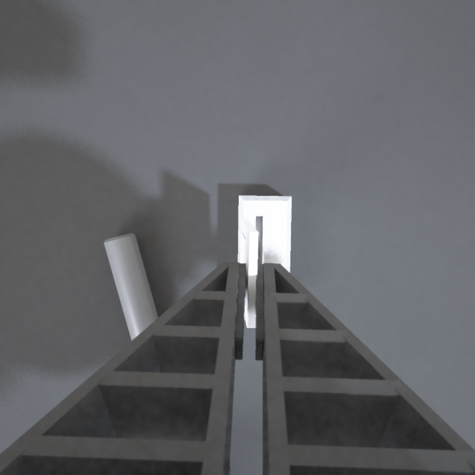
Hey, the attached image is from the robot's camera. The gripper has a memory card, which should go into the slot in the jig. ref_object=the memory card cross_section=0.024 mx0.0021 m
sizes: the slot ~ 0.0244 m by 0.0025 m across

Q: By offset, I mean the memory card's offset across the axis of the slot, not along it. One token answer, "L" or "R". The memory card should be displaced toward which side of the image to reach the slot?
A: R

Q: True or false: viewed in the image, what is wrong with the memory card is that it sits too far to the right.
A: False

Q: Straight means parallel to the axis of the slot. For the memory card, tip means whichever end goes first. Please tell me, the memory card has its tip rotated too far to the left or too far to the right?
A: Too far to the left.

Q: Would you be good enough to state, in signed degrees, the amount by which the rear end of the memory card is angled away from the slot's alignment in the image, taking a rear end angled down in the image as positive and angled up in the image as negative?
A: +4°

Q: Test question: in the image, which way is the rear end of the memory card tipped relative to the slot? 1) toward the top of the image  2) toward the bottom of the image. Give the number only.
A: 2

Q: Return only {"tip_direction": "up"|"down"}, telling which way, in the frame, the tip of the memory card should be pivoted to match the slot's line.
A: {"tip_direction": "down"}
